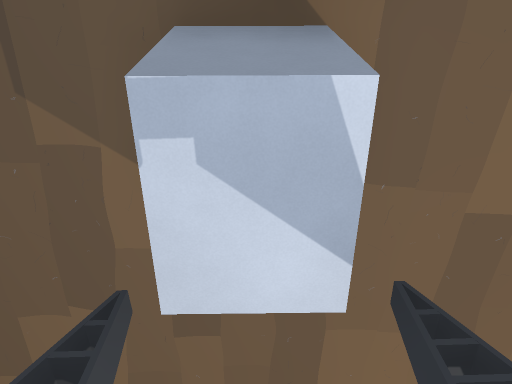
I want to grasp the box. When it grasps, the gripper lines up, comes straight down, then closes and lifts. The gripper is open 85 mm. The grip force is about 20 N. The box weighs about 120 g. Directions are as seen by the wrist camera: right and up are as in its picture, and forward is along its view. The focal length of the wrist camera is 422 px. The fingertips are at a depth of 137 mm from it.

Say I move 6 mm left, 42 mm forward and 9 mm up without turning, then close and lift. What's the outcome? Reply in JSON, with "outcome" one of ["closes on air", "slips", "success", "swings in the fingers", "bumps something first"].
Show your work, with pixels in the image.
Open fingertips: (145, 253) and (345, 246)
Their height above the table: 50 mm
Way in: clear.
The fingers overlap it by 34 mm from their tips.
Width at the pads: 65 mm
Once gripped, the pads press on it head-on.
Weight: about 120 g
Center of mass: (252, 155), 41 mm horizontally from the middle of where it's gripped
The pads can hold that.
Answer: {"outcome": "success"}
